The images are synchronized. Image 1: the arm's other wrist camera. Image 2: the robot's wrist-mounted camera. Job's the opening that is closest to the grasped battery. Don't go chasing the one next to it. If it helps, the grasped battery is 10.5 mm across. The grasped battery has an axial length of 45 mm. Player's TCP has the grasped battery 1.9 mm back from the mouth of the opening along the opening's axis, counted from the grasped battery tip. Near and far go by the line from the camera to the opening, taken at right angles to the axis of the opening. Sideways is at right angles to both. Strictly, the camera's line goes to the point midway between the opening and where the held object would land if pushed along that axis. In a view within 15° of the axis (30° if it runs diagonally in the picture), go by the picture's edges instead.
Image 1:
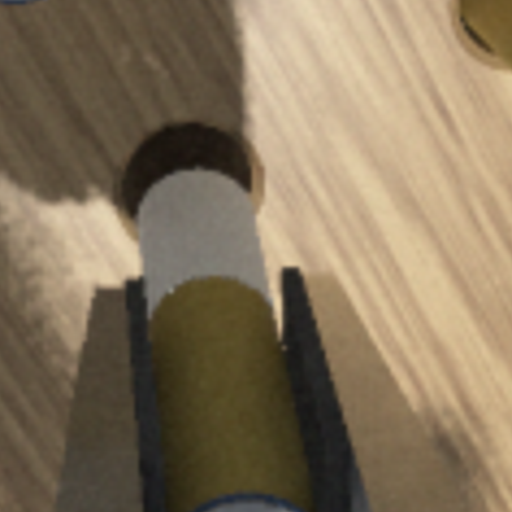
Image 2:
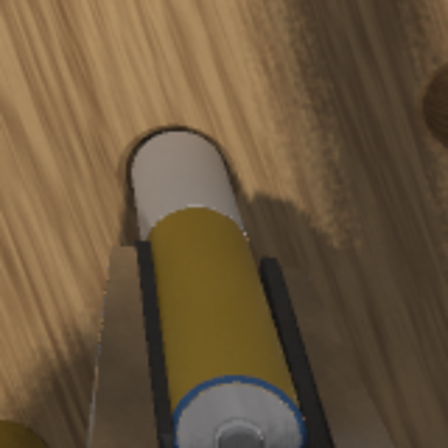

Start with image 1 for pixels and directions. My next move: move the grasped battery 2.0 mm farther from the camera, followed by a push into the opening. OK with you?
Not yet. That move goes the wrong way. Swing the grasped battery's rear end 7 deg right and 2 deg closer to the camera, pivoting on its leading end. Shift the grasped battery 2.0 mm closer to the camera. Then push it straight in.
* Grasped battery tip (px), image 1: x=195, y=218
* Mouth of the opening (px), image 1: x=189, y=188
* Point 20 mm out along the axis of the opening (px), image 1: x=233, y=297
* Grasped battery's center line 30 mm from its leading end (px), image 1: x=227, y=428
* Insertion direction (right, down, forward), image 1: [-0.06, -0.35, 0.94]
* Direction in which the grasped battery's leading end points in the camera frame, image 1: [0.04, -0.42, 0.91]
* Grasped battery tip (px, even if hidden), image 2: x=178, y=172
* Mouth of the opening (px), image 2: x=177, y=179
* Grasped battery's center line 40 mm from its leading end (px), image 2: x=230, y=404
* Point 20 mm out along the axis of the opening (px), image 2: x=175, y=283
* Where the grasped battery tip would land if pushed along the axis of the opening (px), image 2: x=178, y=163
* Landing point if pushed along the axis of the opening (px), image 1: x=191, y=209
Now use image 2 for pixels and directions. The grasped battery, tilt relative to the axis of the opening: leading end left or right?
Left
